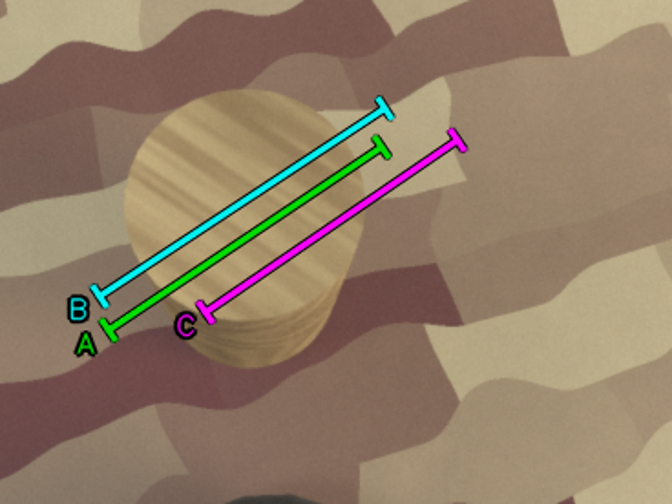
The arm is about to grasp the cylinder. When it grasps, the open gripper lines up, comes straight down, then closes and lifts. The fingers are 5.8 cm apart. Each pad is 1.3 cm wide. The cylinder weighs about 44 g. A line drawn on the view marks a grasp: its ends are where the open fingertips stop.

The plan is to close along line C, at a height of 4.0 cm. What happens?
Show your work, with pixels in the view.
Open fingertips: [205, 312] and [457, 140]
Way in: a finger hits the cylinder at [166, 256].
Answer: A finger hits the cylinder on the way in.
